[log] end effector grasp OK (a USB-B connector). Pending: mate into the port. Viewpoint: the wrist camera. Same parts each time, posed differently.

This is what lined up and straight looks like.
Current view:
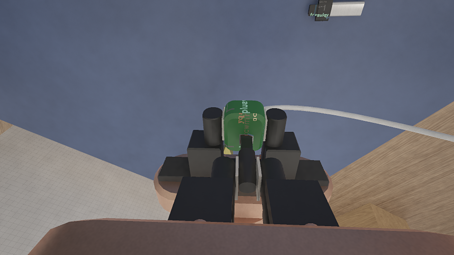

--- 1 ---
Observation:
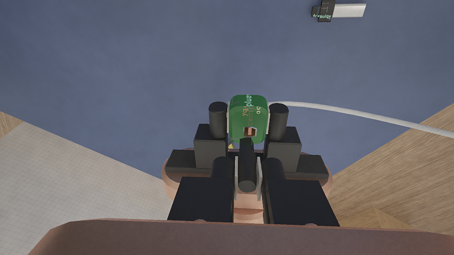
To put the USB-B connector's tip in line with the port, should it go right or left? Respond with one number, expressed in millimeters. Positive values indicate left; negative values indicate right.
-1.9
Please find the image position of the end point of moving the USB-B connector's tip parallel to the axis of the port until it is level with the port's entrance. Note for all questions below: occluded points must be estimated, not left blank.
[247, 132]

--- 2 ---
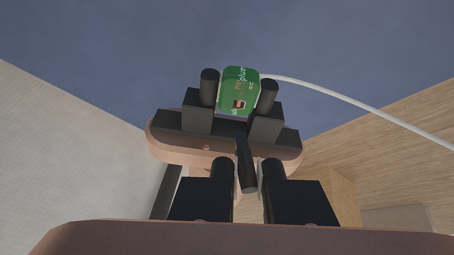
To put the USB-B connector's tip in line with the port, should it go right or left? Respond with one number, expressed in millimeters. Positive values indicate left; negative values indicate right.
1.9
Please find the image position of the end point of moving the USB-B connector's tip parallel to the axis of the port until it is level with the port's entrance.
[241, 104]

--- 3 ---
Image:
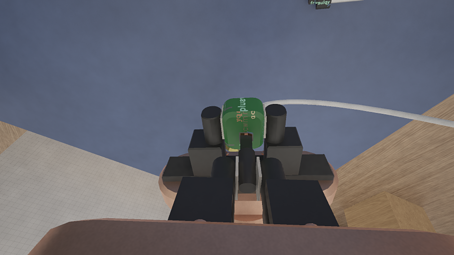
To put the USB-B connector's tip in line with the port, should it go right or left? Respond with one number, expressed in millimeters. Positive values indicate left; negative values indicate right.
0.0
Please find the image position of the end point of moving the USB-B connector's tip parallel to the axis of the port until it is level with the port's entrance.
[246, 139]

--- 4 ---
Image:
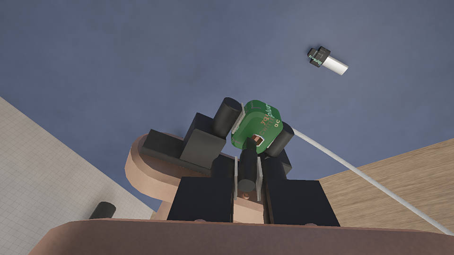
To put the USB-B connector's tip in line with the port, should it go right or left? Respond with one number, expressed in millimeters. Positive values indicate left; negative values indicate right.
-4.1
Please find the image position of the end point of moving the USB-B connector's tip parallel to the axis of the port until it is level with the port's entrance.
[249, 140]

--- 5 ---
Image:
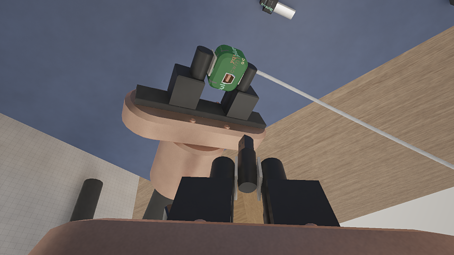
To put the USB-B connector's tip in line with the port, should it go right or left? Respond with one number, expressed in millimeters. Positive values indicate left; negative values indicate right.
-2.2
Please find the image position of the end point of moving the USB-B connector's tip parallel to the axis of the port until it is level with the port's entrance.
[226, 82]

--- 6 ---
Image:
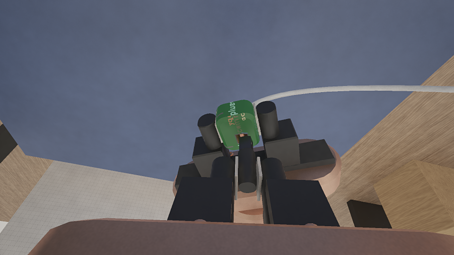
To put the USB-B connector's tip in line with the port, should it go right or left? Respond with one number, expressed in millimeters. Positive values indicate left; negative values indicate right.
2.5
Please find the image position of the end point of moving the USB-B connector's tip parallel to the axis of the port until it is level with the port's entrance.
[245, 133]

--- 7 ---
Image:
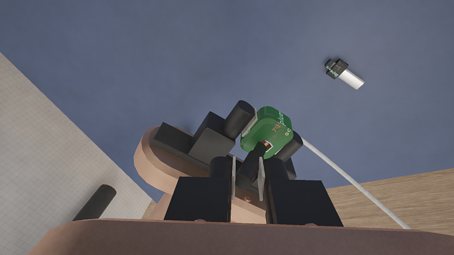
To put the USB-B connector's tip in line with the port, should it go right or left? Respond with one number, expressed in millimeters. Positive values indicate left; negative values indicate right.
-2.6
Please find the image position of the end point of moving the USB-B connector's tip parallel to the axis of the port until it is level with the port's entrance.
[260, 144]
